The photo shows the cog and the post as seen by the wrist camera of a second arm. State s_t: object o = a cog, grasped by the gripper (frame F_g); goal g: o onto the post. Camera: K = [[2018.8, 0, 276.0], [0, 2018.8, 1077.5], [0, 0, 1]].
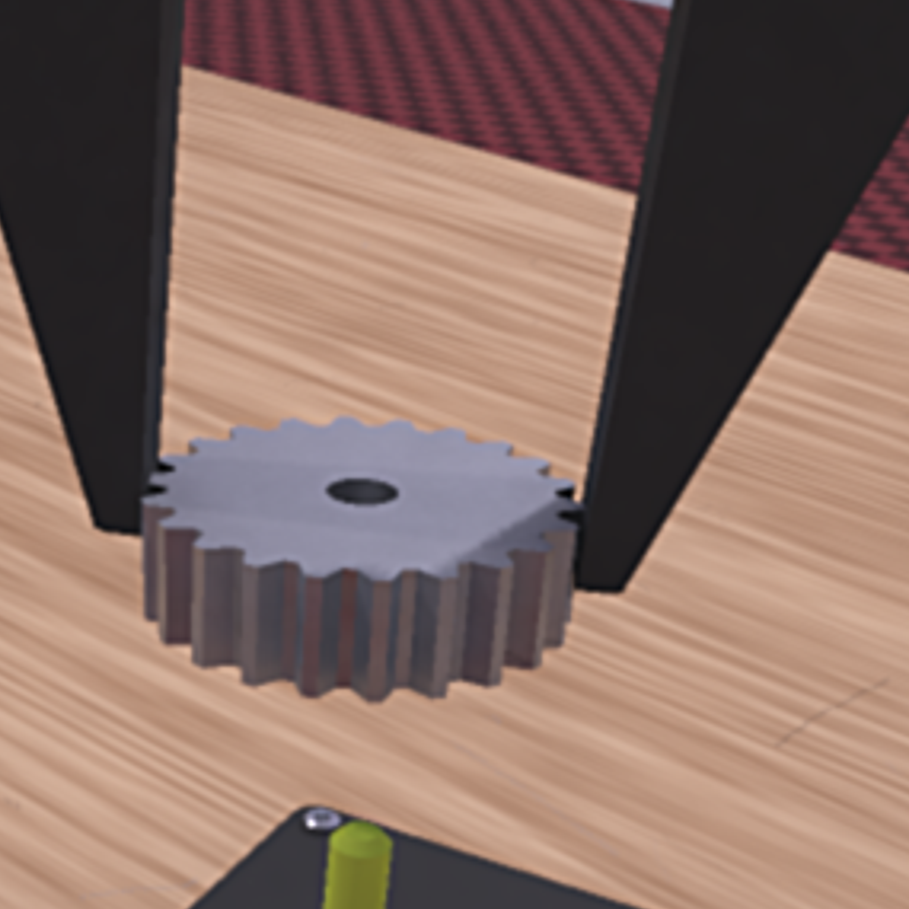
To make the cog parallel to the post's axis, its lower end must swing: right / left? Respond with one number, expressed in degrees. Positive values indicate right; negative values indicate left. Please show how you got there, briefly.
Lower end at [355, 606]
10 mm back along its center line: [361, 504]
If it were straight, that would be at [365, 505]
The difference has a component of 4.1 px left
At about 10.83 px/mm, that's 4.1 / 10.83 = 0.4 mm
Its top leans asin(0.4 / 10) = 2° that way, so its lower end points right
So: -2

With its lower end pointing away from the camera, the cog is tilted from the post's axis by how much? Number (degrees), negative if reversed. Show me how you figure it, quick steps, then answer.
If it were straight, the cog would be seen about 65° from end-on
It's seen about 66° from end-on
Its top leans 66 - 65 = 1° away from the camera, so its lower end points toward the camera
So: -1
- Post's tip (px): [362, 830]
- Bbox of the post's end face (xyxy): [344, 821, 380, 839]
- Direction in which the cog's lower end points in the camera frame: [-0.03, 0.80, 0.60]
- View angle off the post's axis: 59 degrees

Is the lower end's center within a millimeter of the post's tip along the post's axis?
No
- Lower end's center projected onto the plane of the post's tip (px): [335, 817]
